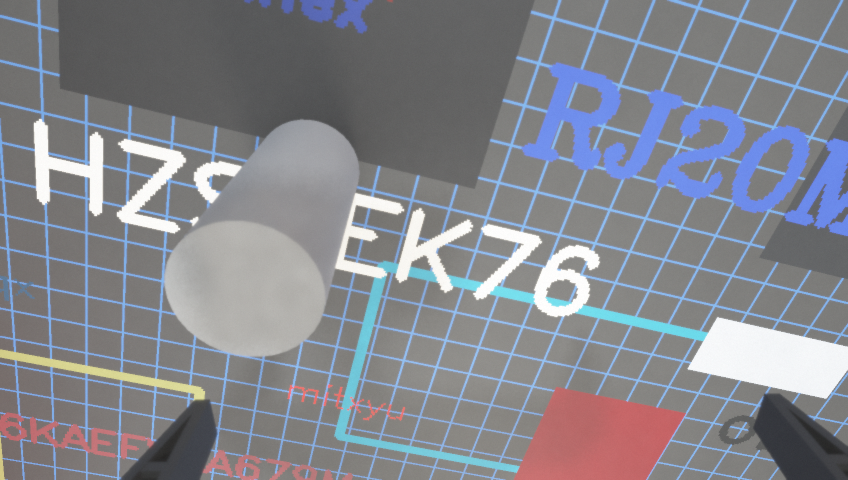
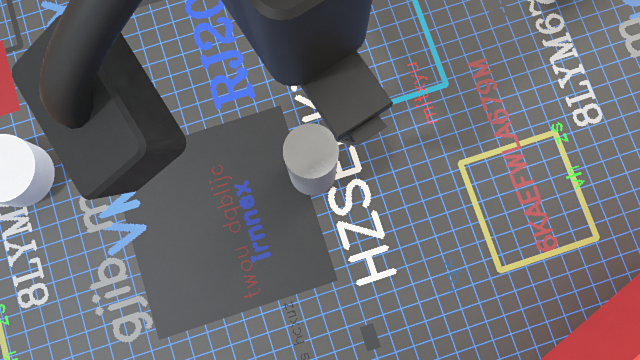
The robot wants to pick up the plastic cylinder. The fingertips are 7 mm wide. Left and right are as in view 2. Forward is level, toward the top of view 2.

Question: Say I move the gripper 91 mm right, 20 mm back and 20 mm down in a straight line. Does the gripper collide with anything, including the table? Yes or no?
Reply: No
